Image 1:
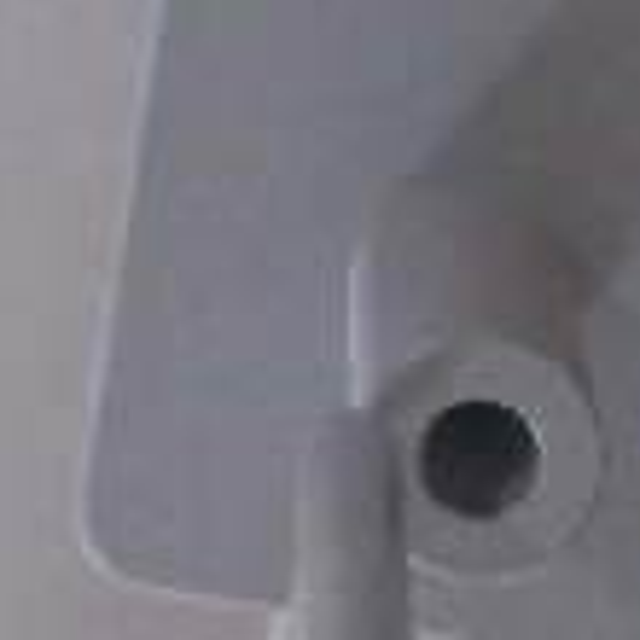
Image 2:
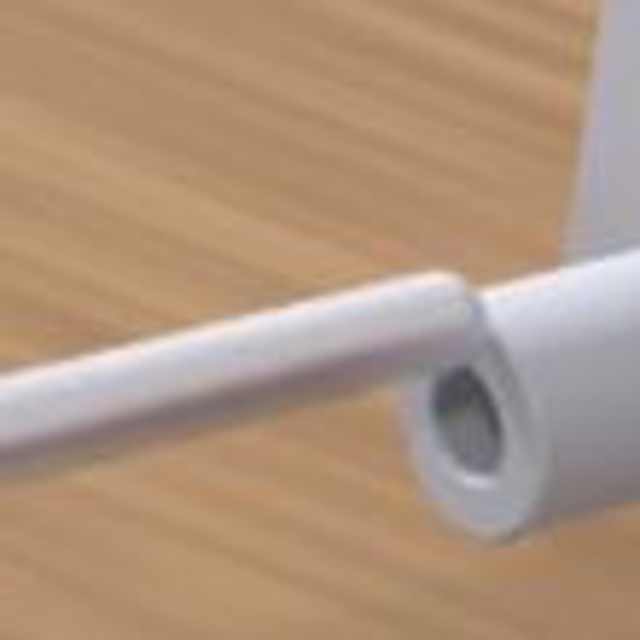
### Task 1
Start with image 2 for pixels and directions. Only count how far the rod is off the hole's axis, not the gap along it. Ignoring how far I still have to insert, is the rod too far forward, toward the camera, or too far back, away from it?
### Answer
It's too far forward.
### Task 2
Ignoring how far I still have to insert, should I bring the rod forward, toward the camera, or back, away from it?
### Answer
I should bring it back.
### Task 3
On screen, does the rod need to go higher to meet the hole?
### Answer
No
